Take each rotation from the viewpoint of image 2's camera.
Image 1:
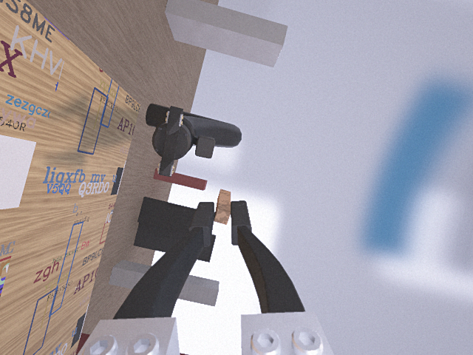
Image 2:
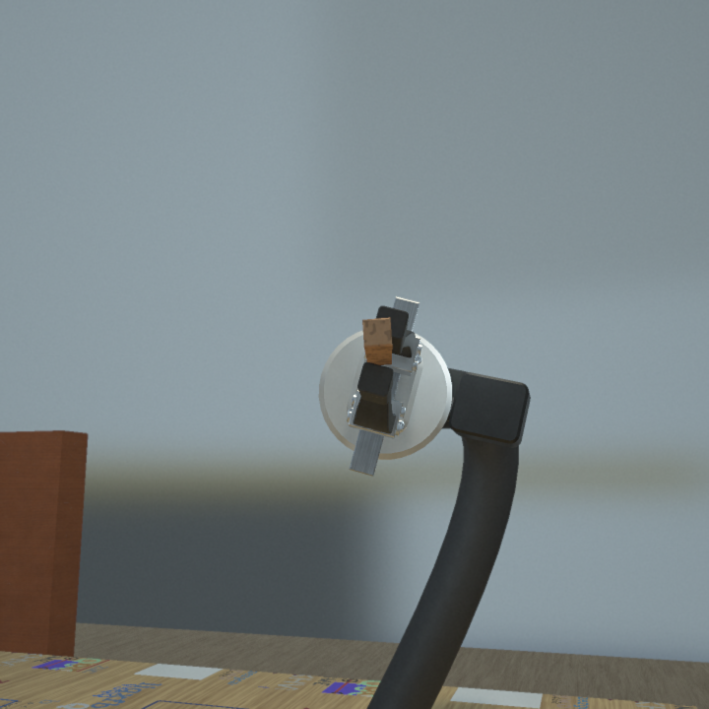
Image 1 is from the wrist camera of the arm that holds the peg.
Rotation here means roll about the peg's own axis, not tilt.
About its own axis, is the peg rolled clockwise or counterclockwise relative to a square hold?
counterclockwise

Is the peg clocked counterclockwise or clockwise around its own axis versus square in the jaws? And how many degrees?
counterclockwise, 19°
